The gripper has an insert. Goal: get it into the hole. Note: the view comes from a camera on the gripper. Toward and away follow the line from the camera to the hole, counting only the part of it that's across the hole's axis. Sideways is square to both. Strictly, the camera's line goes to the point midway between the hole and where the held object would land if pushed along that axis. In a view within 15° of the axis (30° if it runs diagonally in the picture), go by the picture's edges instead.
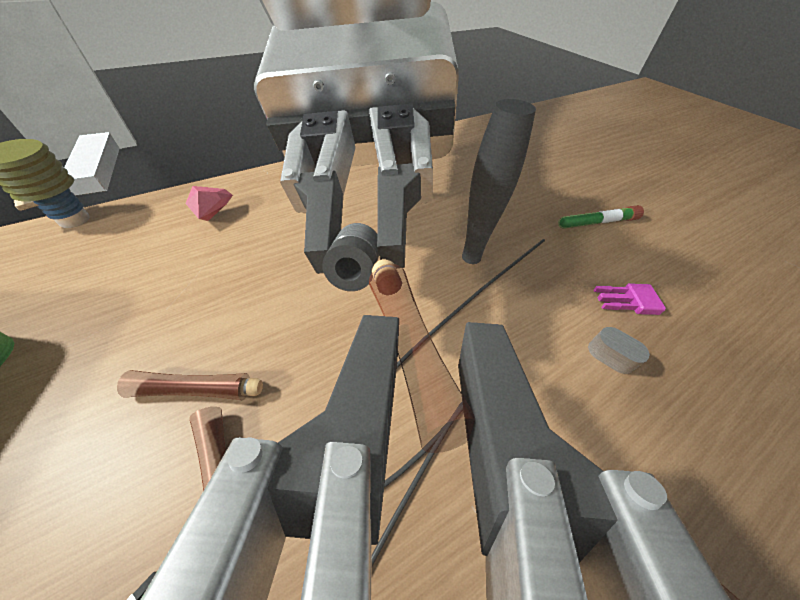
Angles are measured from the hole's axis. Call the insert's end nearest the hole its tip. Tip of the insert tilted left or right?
Left

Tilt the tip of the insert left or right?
Right

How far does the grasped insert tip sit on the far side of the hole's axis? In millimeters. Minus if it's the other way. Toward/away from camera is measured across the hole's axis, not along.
-6

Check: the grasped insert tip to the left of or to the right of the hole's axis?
right
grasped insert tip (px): [382, 267]
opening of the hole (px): [348, 269]
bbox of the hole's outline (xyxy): [335, 257, 361, 280]
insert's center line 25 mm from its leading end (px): [401, 314]
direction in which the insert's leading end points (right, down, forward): [-0.26, -0.62, 0.74]
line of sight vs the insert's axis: 36°
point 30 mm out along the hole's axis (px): [326, 318]
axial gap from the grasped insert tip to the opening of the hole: 1 mm
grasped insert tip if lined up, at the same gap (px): [347, 271]
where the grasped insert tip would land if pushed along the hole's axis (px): [383, 266]
